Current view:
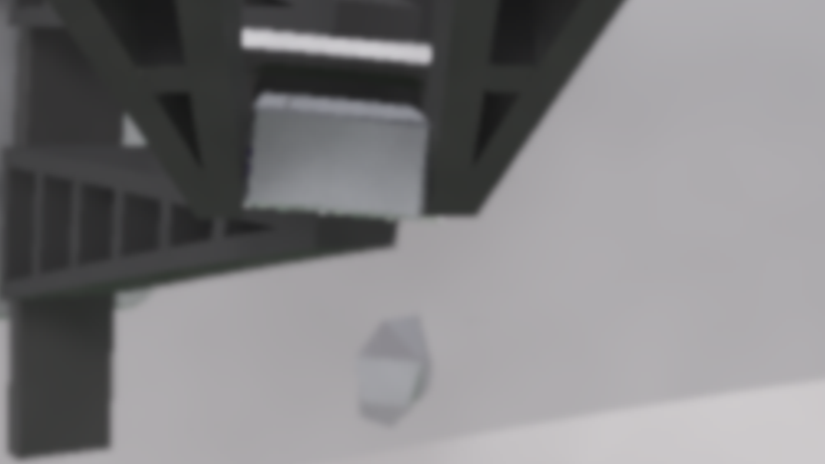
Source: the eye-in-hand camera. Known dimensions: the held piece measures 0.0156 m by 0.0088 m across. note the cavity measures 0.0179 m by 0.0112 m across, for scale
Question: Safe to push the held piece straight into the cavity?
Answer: Yes. It's lined up and straight, so push it straight in.

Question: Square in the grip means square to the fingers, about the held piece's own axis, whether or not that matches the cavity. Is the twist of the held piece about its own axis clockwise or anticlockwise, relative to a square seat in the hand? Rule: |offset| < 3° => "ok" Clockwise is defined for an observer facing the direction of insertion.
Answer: clockwise

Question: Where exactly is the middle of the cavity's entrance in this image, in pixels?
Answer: (334, 131)

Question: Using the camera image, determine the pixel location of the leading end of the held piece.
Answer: (334, 142)

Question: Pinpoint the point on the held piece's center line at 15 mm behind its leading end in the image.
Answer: (336, 157)

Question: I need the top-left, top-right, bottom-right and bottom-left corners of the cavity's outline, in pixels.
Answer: (254, 73), (425, 89), (412, 190), (245, 175)

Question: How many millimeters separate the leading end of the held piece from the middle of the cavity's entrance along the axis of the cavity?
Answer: Can't tell exactly from nearly end-on: about 0 to 14 mm. A look from the side would help.

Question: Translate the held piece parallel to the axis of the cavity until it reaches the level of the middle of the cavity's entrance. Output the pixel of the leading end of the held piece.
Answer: (332, 135)

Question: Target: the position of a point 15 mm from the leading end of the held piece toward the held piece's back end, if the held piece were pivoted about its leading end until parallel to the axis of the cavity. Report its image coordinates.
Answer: (337, 157)

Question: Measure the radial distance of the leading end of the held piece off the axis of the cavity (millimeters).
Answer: 0.5
